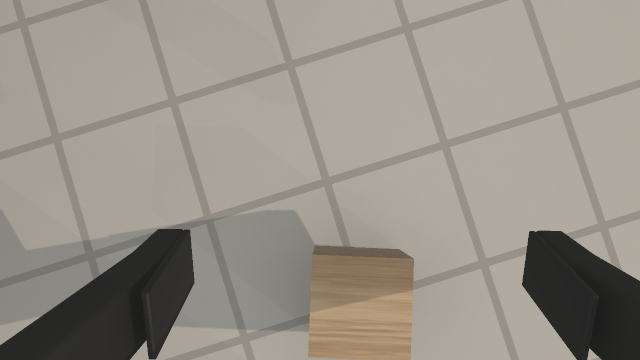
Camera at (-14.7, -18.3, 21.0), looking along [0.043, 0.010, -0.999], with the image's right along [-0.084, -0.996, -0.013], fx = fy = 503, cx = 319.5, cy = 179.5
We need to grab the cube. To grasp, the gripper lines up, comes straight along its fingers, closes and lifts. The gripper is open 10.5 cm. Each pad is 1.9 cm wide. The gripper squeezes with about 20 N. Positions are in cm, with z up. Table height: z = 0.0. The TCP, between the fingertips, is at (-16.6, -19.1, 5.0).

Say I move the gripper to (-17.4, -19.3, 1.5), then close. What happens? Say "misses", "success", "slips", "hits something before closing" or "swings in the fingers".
success

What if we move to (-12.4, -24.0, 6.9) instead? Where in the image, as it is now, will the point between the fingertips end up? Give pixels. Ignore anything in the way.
(523, 102)

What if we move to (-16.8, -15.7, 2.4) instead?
(263, 261)
